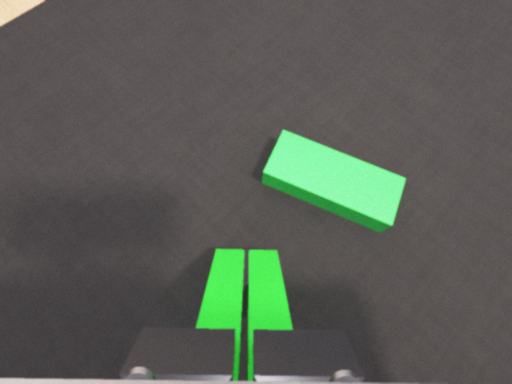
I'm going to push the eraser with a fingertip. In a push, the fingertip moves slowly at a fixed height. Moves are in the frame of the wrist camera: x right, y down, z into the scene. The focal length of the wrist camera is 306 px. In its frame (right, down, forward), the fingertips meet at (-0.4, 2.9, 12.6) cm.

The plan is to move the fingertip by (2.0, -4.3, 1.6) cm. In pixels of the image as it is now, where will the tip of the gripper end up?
(290, 163)

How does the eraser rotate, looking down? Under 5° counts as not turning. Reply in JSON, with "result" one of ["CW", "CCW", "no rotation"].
{"result": "CW"}
